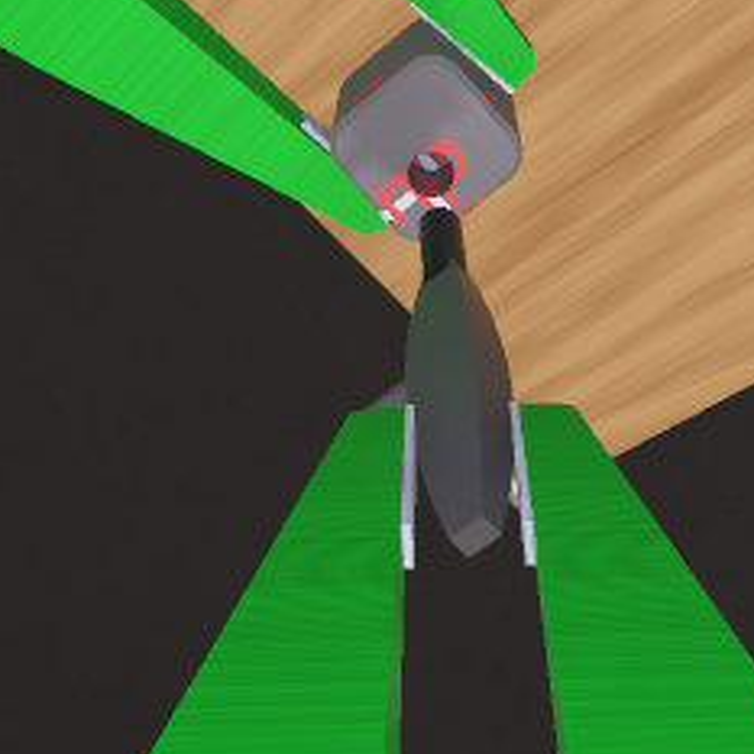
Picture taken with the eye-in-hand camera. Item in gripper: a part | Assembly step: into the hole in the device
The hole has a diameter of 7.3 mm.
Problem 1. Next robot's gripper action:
Tilt the part's tail end 3 degrees left and 10 degrees to the near side, pivoting on its tip. Shift the part 1.2 mm left and 3.7 mm to the near side. Then slide it straight in.
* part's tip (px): (440, 225)
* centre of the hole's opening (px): (431, 174)
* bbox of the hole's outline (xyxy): [407, 152, 454, 197]
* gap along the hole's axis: 8.2 mm
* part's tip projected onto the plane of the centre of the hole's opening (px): (439, 198)
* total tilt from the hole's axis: 10 degrees
